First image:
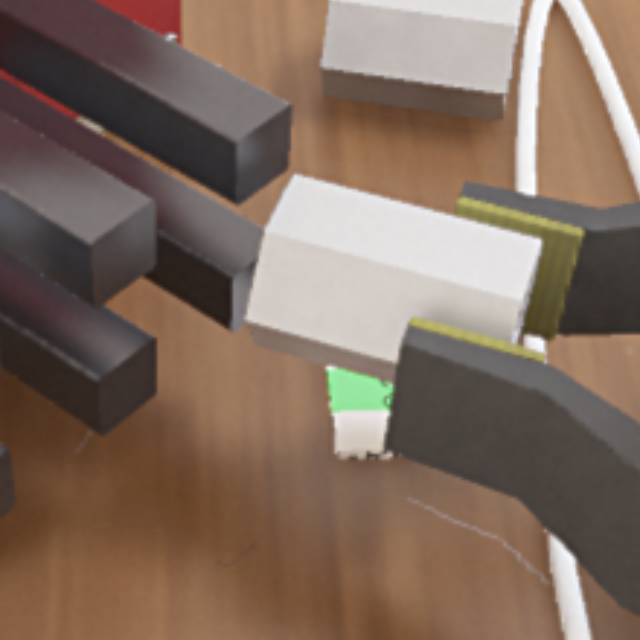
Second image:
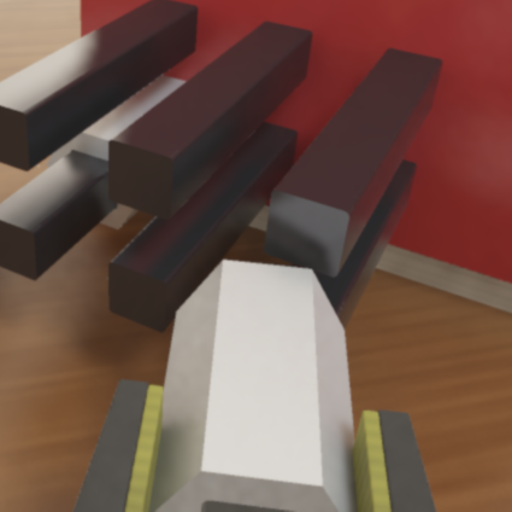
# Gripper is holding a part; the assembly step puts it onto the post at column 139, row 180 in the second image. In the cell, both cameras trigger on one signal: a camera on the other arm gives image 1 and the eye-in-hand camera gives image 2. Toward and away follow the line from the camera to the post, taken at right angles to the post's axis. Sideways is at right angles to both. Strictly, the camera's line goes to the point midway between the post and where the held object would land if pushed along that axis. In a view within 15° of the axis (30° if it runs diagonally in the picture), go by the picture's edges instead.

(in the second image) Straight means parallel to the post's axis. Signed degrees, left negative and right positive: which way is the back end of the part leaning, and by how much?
+19°
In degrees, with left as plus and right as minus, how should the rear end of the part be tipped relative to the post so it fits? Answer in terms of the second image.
+19°
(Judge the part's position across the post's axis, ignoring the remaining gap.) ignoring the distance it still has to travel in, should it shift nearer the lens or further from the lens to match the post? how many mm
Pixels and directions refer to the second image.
nearer the lens, 0.8 mm
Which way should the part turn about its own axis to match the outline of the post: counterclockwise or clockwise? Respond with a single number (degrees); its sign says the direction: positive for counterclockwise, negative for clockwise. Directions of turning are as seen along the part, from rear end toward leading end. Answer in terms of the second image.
0
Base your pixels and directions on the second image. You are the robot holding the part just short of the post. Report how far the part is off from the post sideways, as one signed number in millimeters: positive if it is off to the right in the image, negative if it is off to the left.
+30.7 mm
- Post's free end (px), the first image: [124, 255]
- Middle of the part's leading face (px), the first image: [272, 260]
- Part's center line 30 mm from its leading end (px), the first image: [461, 312]
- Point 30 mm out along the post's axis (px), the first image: [290, 357]
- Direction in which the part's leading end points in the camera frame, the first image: [-0.95, -0.27, 0.16]
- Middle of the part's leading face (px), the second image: [259, 319]
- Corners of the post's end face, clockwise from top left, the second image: [108, 138], [173, 158], [170, 221], [108, 200]
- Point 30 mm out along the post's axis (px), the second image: [34, 274]
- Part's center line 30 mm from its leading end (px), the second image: [254, 476]
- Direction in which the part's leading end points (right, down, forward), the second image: [0.12, -0.55, 0.83]
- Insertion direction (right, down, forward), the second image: [0.47, -0.45, 0.76]
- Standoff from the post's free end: 5.6 mm
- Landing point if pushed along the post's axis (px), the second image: [272, 300]
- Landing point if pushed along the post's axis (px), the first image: [245, 244]
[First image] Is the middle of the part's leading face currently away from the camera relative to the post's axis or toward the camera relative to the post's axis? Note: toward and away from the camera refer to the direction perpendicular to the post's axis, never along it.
Away
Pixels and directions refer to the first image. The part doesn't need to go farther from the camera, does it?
No, it doesn't.
